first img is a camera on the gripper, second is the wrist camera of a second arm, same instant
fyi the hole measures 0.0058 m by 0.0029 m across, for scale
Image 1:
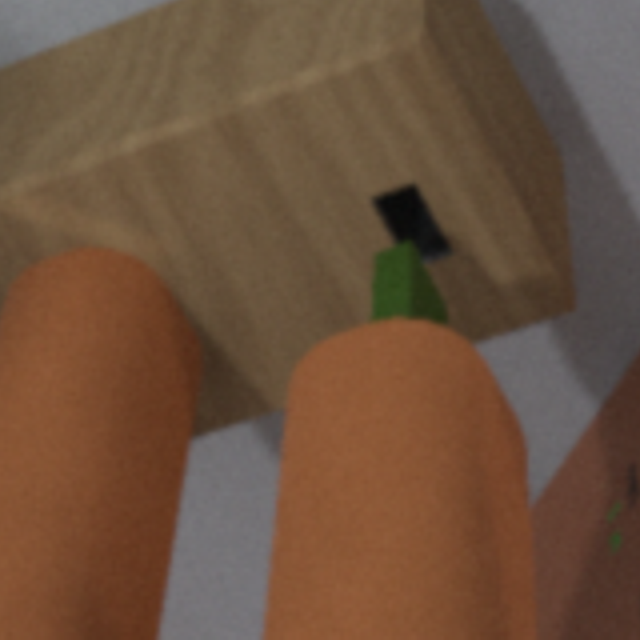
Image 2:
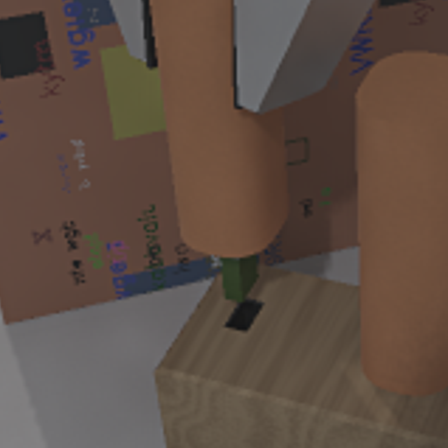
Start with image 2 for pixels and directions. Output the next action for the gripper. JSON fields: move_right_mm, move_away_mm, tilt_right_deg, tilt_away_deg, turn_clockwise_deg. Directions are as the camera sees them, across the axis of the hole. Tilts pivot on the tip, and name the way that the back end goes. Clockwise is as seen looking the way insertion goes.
{"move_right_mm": 0.0, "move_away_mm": 0.0, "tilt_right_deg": 0, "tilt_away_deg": 0, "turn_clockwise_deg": 0}
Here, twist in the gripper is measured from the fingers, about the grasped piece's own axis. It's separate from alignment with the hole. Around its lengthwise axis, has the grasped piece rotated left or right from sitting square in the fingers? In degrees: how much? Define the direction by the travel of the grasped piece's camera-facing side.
Right, 24.0°
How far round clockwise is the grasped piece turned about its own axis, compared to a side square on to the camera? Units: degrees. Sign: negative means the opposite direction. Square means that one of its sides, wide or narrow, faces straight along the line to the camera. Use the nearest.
26.9
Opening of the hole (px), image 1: x=412, y=226
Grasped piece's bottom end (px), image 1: x=410, y=277
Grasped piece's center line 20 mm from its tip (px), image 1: x=404, y=539
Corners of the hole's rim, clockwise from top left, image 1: x=374, y=200, x=413, y=186, x=449, y=252, x=411, y=265
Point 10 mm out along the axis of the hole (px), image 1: x=409, y=336
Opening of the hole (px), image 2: x=244, y=314
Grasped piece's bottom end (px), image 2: x=241, y=288
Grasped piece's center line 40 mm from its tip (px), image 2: x=216, y=32
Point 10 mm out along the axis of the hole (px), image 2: x=239, y=259
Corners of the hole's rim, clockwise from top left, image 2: x=242, y=298, x=262, y=303, x=245, y=330, x=226, y=325
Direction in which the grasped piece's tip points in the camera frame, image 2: [0.05, 0.77, 0.64]
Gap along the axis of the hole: 4.8 mm
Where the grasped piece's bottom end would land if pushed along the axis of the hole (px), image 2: x=244, y=314
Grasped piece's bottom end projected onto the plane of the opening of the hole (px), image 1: x=412, y=226
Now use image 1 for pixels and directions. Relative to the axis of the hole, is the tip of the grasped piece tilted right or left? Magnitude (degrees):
0.0°
